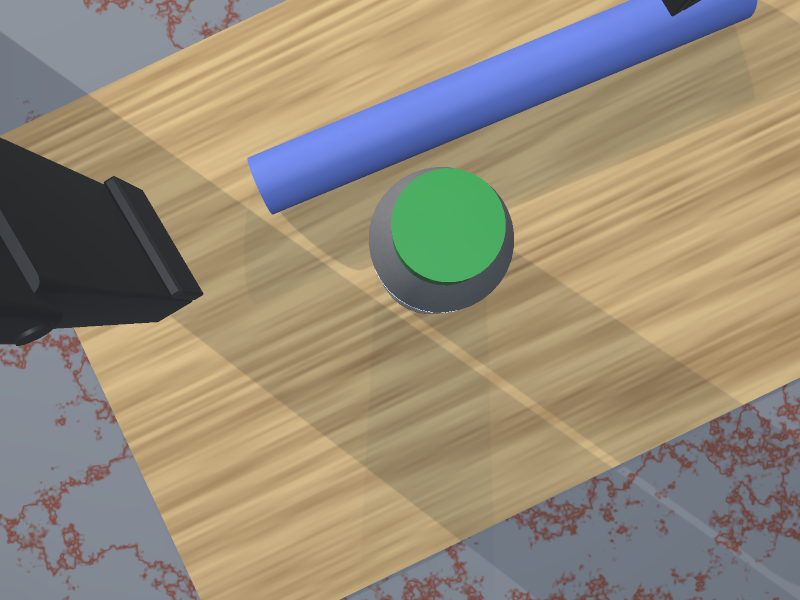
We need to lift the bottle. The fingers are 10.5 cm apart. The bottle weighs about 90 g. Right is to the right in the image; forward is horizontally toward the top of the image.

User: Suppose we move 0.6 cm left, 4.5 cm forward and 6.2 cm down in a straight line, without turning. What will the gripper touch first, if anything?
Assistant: Nothing
